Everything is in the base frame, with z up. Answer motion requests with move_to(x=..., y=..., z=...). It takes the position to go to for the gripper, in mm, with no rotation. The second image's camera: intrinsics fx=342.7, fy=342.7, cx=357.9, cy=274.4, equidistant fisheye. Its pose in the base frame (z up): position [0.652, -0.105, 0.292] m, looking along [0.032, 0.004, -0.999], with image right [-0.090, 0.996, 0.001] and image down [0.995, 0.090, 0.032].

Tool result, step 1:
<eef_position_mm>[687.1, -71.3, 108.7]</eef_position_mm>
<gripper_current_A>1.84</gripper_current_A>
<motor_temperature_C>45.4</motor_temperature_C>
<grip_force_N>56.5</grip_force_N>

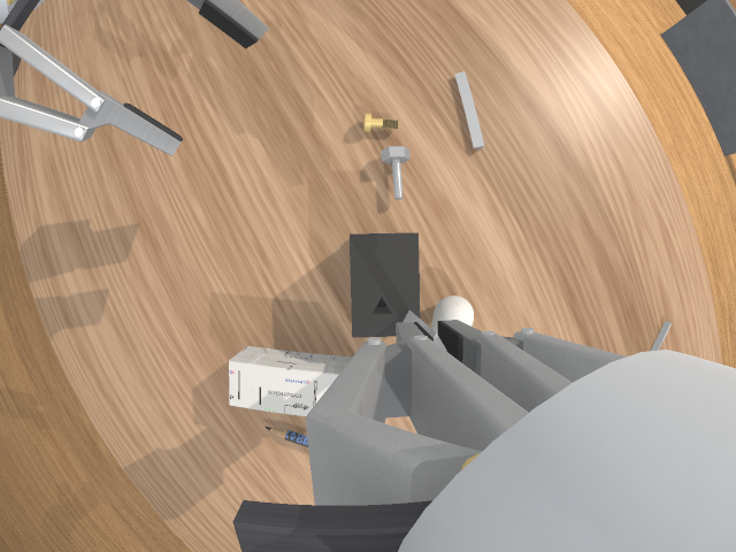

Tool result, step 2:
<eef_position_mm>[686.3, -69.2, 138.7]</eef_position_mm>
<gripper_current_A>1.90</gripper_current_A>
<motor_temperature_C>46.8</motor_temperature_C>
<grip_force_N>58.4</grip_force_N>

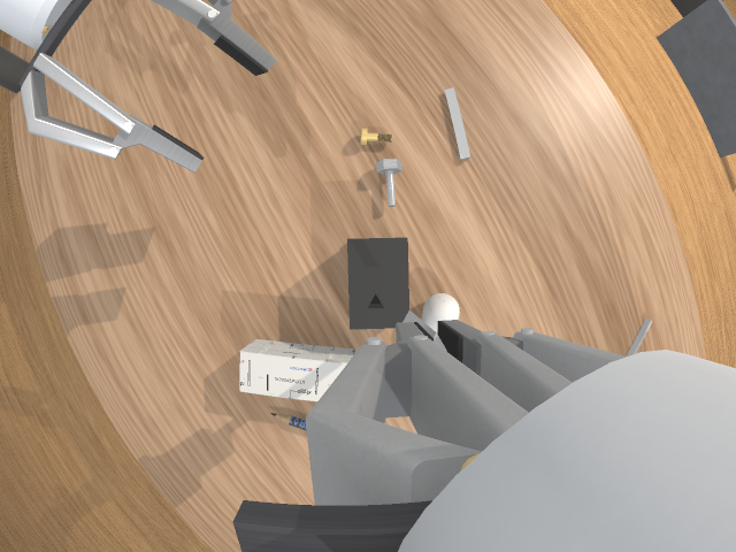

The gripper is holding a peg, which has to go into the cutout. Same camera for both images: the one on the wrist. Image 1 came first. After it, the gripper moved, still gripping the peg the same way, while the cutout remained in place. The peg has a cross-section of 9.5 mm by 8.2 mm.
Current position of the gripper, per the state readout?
[686.3, -69.2, 138.7]
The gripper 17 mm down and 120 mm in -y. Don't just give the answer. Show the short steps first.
Now at [686.3, -69.2, 138.7]
Move by [0.0, -120.0, -17.0]
x: 686.3 + 0.0 = 686.3
y: -69.2 - 120.0 = -189.2
z: 138.7 - 17.0 = 121.7
So: move_to(x=686.3, y=-189.2, z=121.7)
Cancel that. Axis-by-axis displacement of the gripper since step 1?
[-0.8, 2.1, 30.0]
